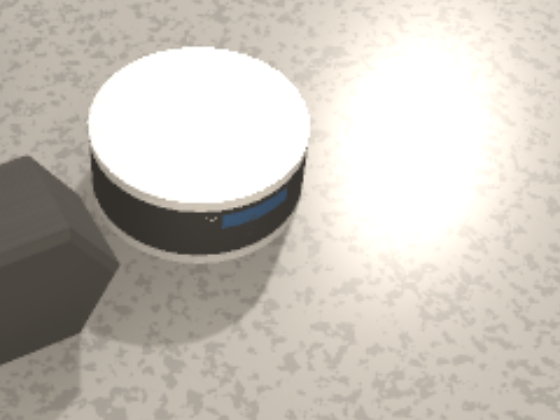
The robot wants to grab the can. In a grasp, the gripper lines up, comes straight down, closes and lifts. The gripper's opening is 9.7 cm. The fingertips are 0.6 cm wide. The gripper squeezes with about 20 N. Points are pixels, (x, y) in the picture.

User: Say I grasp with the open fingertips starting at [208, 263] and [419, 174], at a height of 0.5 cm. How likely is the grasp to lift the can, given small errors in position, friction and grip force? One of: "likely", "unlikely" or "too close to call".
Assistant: unlikely
